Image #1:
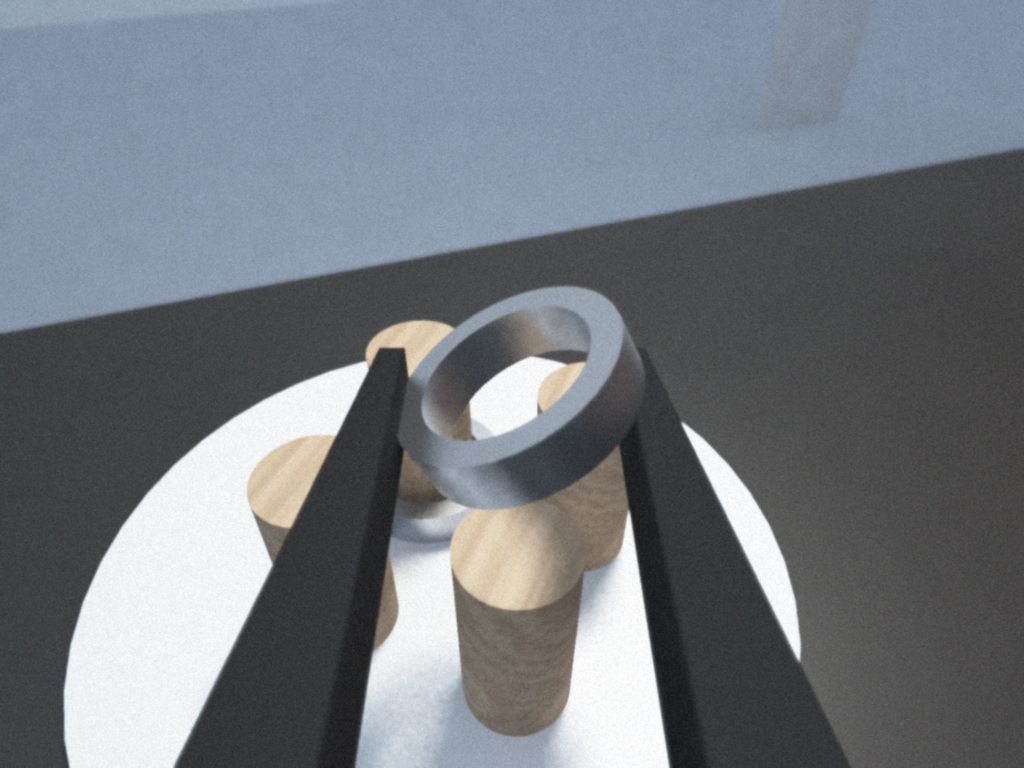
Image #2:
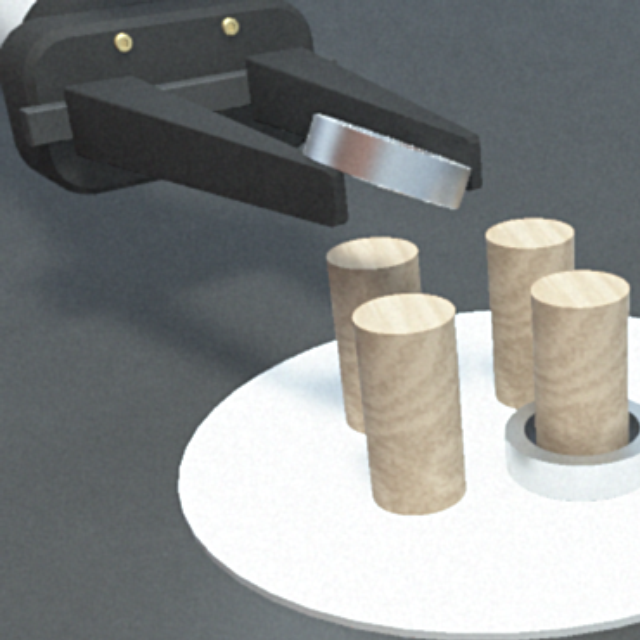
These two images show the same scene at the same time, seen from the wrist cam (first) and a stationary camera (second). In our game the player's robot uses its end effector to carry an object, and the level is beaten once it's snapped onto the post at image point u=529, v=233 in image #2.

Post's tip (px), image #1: (310, 478)
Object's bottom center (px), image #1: (530, 411)
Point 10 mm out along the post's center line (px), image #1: (299, 440)
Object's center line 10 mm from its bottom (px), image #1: (503, 368)
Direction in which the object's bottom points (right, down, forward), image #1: [0.44, 0.69, 0.57]
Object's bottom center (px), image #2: (381, 181)
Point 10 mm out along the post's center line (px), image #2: (528, 196)
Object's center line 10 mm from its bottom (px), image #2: (394, 141)
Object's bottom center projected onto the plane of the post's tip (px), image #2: (389, 266)
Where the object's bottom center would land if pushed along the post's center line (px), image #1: (528, 497)
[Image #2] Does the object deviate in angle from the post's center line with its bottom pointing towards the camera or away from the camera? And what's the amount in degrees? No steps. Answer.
Towards, 15 deg
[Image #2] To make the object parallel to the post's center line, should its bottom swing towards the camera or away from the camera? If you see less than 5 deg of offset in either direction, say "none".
Away
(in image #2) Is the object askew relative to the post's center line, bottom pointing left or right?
Left
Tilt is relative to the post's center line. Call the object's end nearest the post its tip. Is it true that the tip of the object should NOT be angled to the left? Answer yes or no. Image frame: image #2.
yes
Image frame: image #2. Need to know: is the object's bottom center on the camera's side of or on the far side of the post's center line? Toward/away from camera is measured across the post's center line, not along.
Camera's side
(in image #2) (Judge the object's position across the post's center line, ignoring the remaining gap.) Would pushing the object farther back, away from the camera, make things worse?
No
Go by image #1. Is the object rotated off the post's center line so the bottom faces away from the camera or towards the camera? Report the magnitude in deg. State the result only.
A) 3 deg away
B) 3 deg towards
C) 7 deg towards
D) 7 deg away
C
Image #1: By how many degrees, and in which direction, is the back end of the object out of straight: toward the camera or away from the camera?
7°, away from the camera
